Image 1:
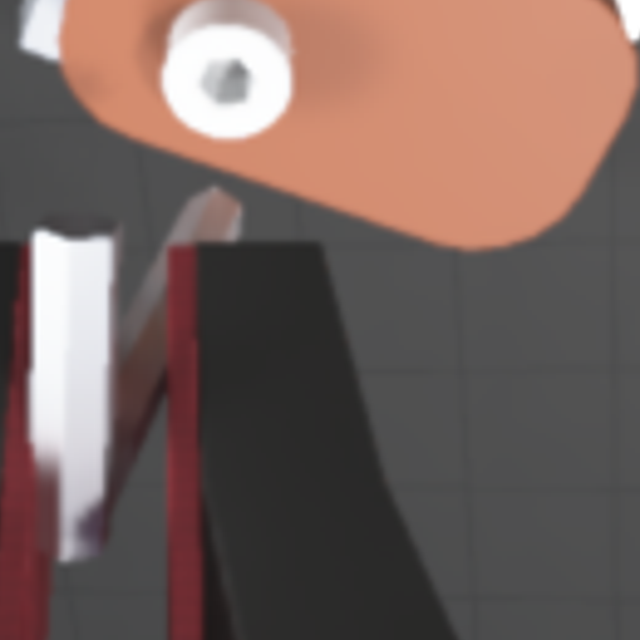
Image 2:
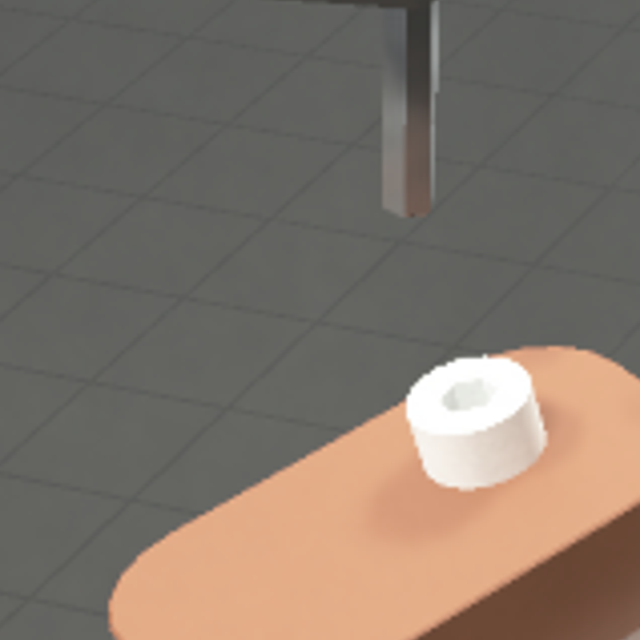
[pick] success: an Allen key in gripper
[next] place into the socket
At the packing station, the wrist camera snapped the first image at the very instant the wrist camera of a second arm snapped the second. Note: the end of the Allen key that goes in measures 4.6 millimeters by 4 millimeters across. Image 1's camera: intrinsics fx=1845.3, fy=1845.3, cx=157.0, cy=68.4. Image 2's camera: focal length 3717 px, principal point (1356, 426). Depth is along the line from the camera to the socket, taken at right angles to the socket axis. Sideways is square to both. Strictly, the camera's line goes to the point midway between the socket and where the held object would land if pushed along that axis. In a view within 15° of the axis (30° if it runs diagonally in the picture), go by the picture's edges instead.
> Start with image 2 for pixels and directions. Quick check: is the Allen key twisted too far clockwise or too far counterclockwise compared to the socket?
counterclockwise

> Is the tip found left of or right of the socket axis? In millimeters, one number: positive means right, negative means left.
-0.1

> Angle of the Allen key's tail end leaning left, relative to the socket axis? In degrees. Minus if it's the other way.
-14

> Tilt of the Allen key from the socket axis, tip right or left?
left

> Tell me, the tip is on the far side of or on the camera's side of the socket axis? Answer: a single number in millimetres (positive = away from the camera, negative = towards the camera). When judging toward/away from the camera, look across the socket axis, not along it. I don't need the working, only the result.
0.3
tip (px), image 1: (215, 213)
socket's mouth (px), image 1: (227, 84)
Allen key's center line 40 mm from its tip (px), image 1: (95, 453)
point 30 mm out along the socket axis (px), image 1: (210, 285)
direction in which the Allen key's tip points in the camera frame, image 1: [0.20, -0.27, 0.94]
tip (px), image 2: (408, 205)
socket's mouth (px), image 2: (467, 392)
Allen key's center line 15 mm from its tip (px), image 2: (410, 56)
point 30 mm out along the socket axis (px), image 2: (380, 109)
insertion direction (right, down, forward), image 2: [0.09, 0.78, 0.62]
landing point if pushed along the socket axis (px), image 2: (465, 390)
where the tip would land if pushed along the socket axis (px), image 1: (226, 87)

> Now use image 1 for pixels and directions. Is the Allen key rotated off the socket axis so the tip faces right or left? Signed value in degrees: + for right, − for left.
8

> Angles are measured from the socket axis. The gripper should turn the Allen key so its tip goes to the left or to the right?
So the tip goes to the left.
